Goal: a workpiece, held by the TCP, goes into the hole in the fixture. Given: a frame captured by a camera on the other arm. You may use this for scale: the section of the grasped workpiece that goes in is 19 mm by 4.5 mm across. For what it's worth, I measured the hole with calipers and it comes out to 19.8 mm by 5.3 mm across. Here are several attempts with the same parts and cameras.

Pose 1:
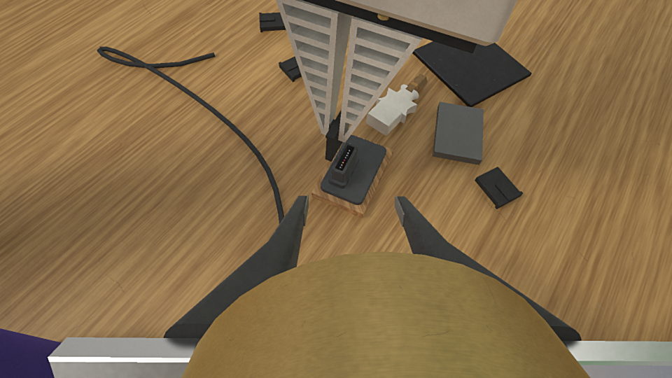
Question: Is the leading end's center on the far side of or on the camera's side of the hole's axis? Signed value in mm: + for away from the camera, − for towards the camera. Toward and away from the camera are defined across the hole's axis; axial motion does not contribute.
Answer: +5

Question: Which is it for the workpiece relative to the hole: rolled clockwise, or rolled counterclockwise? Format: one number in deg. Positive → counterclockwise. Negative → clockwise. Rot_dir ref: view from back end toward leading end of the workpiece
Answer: 0
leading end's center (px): [334, 149]
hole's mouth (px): [345, 157]
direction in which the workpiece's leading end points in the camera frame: [-0.06, 0.49, 0.87]
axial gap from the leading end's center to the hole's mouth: 2 mm

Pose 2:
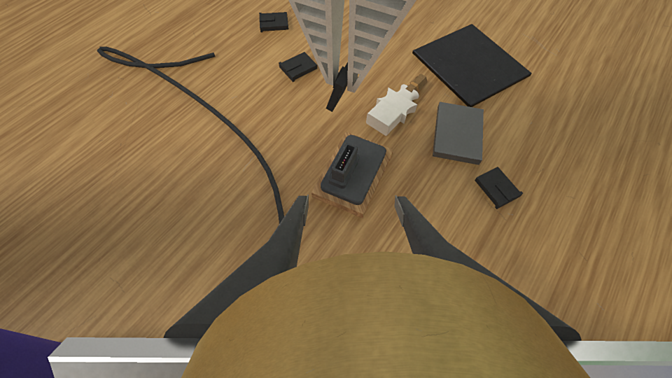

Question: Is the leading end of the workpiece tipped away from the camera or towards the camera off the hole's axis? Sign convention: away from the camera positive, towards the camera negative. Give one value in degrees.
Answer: +5

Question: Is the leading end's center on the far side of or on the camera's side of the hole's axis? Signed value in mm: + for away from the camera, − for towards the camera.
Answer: +24

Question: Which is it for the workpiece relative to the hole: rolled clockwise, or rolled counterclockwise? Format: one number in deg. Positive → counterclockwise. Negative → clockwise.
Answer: +1
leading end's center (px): [335, 99]
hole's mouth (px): [345, 157]
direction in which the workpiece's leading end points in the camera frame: [-0.25, 0.39, 0.89]
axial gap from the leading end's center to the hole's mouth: 26 mm
